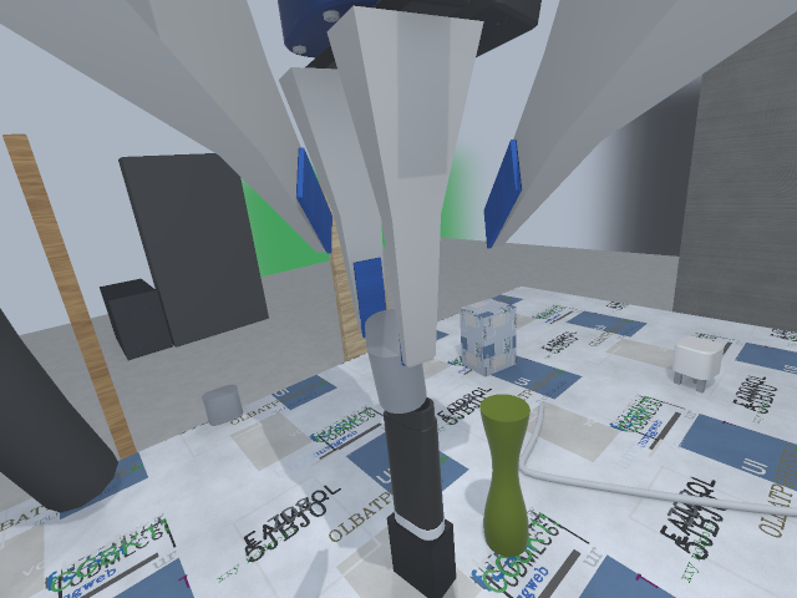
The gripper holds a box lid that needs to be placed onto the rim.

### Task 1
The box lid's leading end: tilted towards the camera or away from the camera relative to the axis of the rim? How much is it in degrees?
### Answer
13° away

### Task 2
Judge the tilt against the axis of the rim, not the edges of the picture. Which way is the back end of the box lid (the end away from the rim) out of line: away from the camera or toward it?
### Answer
Toward it

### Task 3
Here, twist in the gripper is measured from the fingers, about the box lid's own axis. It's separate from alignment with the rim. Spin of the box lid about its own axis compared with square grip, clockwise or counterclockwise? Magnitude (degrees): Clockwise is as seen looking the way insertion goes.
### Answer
26° clockwise

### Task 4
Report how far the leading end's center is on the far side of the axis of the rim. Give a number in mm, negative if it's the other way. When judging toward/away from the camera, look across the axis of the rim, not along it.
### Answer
-17.7

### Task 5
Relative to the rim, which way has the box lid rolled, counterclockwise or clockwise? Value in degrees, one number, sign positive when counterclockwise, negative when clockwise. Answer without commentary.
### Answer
-44

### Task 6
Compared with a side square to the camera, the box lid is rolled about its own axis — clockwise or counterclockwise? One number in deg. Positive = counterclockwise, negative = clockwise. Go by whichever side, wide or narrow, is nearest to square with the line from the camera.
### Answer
-1
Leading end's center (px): [400, 385]
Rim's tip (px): [407, 400]
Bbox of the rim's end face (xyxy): [383, 388, 433, 413]
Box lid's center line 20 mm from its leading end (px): [394, 353]
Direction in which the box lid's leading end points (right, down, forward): [0.14, 0.85, 0.51]
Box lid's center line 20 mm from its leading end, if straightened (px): [397, 348]
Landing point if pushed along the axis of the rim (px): [404, 419]
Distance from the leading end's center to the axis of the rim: 18.0 mm
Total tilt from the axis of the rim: 13°
